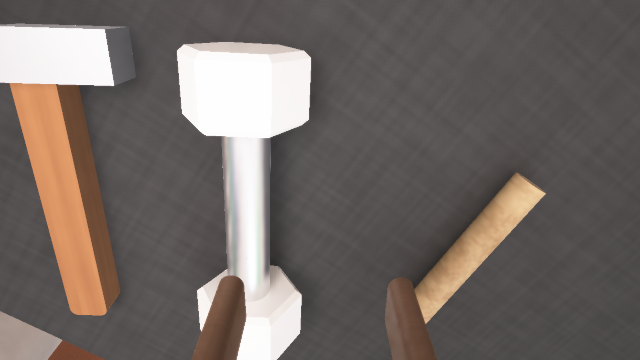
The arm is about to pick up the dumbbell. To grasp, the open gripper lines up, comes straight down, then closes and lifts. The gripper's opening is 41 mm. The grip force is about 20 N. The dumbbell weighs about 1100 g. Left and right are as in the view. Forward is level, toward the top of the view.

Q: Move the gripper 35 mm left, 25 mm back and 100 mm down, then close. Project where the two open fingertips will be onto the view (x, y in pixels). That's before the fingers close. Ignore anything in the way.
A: (216, 213) and (291, 214)

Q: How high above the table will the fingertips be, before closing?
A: 24 mm

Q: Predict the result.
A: It's held firmly, and lifts cleanly.
